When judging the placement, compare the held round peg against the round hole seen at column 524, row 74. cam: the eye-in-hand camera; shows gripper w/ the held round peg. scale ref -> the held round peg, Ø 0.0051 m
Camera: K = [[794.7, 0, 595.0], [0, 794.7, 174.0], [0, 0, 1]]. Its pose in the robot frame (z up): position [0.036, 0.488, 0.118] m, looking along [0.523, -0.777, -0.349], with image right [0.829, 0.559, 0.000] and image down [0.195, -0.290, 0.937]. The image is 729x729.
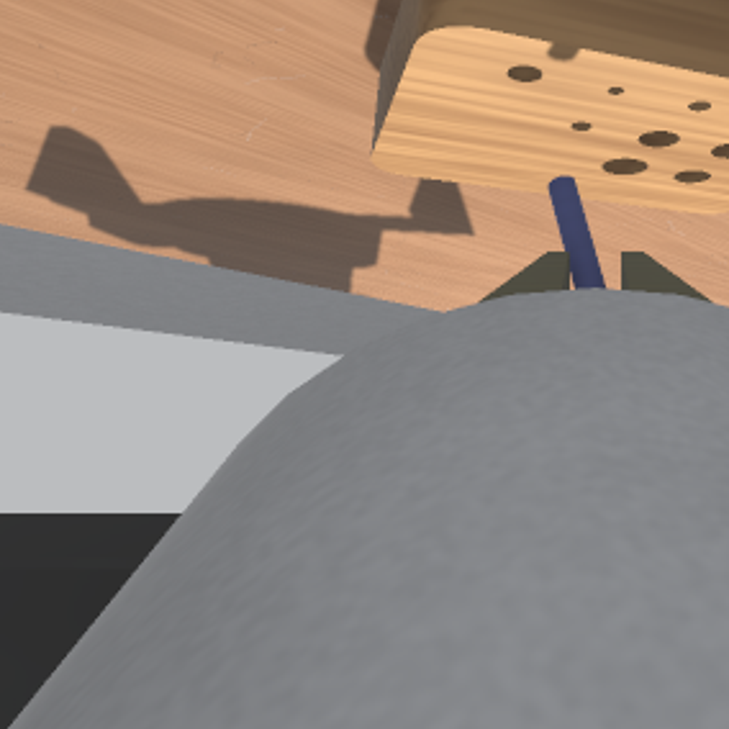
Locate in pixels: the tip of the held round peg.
[561, 184]
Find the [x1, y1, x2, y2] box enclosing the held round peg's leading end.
[547, 175, 575, 192]
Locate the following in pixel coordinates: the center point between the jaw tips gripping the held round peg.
[595, 287]
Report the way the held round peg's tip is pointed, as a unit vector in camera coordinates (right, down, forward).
[-0.25, -0.79, 0.56]
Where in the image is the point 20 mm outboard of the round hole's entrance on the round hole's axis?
[521, 174]
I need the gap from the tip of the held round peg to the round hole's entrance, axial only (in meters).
0.0210 m
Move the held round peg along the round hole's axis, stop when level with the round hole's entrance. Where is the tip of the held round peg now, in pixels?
[563, 79]
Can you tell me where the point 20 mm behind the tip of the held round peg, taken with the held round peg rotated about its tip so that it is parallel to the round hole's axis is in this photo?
[559, 294]
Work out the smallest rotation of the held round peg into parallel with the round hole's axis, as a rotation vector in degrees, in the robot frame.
[20, -4, 0]
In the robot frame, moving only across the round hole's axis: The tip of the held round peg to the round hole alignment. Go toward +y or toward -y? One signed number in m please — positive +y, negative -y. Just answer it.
-0.0020
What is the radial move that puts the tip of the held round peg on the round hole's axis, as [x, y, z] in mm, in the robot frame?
[-7.2, -2.0, 0.0]
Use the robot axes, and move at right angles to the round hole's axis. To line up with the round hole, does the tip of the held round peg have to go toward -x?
yes
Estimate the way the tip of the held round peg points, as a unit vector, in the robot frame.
[-0.07, -0.34, -0.94]
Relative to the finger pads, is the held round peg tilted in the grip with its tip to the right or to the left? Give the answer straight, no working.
left
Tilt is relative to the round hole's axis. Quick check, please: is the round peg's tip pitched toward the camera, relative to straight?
No
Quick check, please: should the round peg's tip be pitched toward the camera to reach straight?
Yes
